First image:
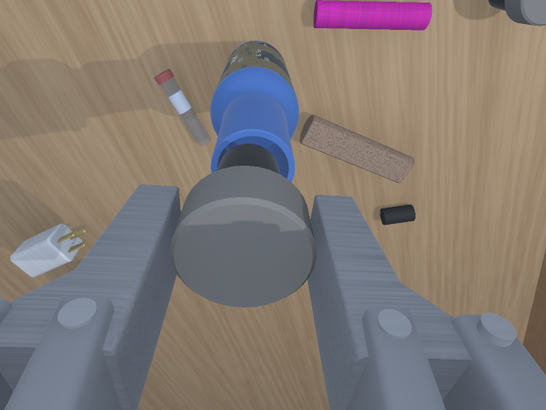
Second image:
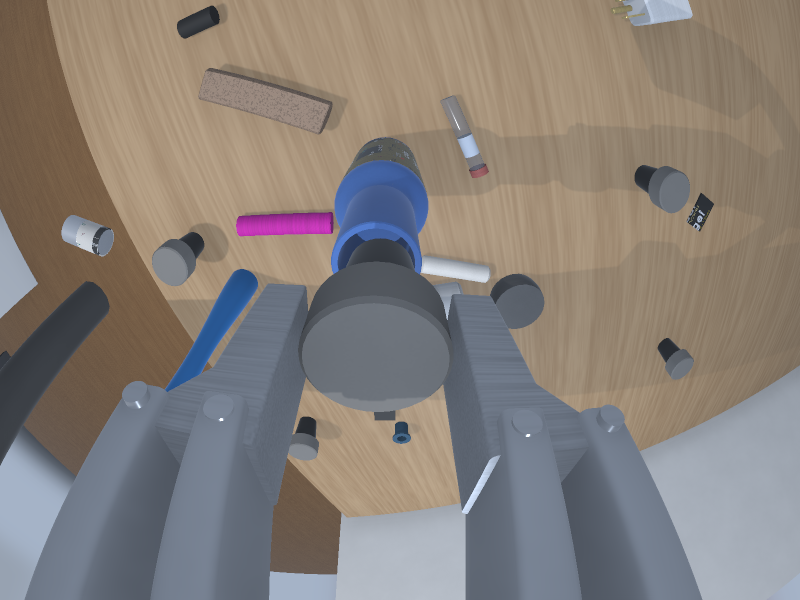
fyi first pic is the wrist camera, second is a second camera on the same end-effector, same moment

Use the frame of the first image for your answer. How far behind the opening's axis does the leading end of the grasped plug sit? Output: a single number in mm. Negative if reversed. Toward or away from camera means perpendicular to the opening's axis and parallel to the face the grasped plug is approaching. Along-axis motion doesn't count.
-0.2

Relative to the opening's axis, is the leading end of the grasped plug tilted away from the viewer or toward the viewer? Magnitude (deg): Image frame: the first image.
0 degrees
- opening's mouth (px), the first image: (253, 169)
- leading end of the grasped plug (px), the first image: (248, 171)
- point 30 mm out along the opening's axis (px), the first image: (251, 224)
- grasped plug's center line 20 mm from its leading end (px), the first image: (247, 204)
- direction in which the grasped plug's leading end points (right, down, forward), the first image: [-0.02, -0.54, 0.84]
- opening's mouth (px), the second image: (376, 264)
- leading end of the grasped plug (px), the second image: (380, 267)
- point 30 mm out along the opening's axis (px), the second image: (371, 323)
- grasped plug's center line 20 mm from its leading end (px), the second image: (378, 304)
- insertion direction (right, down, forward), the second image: [-0.02, -0.54, 0.84]
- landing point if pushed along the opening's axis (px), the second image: (380, 265)
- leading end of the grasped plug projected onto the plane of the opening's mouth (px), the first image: (249, 169)
